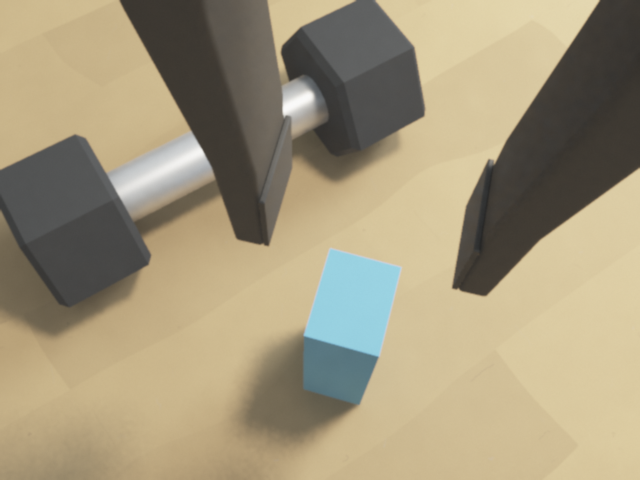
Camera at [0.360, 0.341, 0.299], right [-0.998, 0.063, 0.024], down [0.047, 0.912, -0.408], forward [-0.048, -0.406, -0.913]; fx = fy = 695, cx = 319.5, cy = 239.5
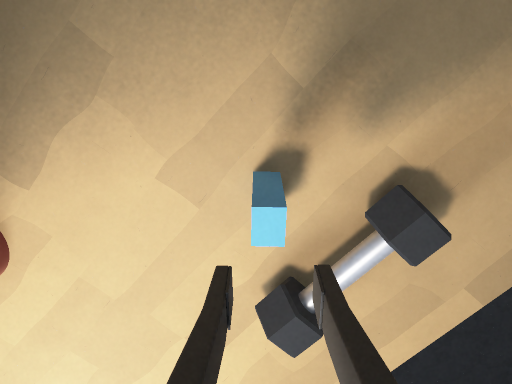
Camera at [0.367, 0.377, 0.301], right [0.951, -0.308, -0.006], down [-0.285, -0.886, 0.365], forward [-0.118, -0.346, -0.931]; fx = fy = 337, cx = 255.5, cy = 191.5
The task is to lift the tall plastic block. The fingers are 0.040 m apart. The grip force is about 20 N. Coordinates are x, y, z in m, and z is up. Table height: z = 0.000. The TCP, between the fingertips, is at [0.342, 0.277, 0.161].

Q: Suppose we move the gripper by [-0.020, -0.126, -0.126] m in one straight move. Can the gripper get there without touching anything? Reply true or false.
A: false
